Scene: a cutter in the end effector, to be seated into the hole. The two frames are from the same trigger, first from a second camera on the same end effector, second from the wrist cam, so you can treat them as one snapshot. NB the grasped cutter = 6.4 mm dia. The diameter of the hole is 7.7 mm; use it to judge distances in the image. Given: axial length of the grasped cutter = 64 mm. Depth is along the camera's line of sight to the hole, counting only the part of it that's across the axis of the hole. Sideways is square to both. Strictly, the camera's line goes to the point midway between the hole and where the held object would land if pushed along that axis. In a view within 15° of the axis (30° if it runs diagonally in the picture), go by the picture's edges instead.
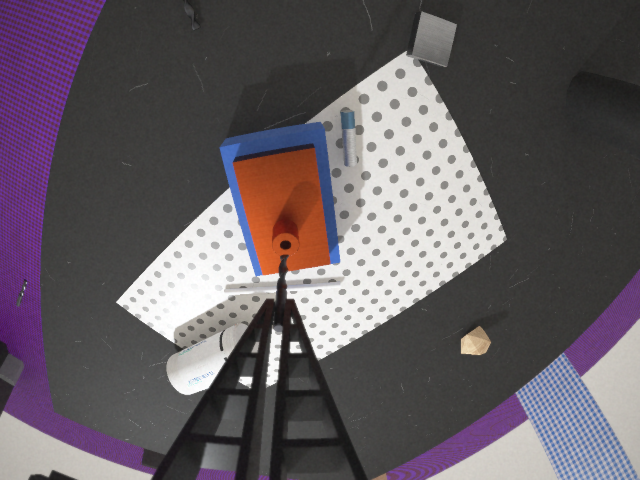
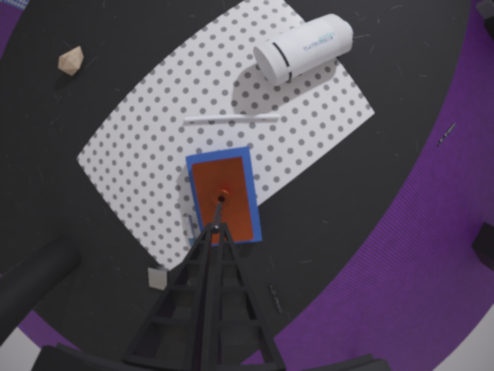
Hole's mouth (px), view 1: [285, 245]
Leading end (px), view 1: [284, 256]
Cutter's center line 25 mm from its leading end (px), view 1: [282, 280]
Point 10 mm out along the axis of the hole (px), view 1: [286, 253]
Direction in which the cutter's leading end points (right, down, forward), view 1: [-0.05, -0.54, 0.84]
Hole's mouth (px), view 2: [221, 199]
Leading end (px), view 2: [220, 203]
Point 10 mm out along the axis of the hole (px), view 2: [220, 202]
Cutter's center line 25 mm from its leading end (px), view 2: [218, 212]
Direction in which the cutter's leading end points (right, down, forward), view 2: [-0.05, -0.21, 0.98]
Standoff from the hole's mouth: 14 mm
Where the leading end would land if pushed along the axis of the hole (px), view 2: [222, 199]
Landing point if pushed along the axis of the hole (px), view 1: [284, 244]
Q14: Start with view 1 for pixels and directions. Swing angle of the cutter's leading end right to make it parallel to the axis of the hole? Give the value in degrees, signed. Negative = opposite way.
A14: -3.7
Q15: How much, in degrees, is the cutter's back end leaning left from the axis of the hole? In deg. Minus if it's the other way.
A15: 3.7
